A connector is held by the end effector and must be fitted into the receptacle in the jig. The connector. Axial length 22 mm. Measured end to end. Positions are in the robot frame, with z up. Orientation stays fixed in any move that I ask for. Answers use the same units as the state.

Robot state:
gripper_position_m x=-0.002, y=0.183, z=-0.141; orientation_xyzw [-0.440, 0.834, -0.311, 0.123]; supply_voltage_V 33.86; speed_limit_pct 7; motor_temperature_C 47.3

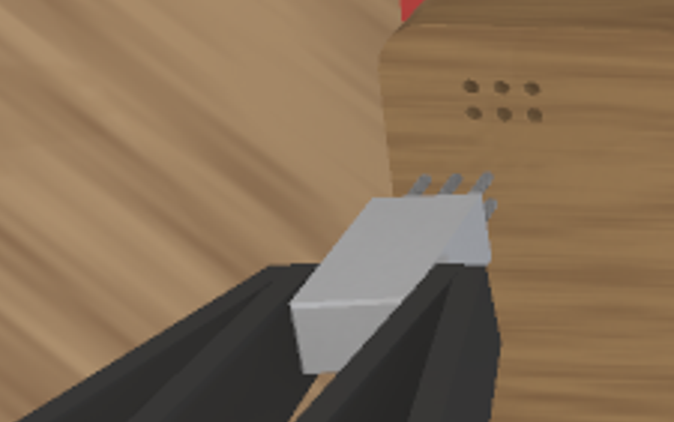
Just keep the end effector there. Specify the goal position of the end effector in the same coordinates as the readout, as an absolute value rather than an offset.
x=-0.002, y=0.183, z=-0.141
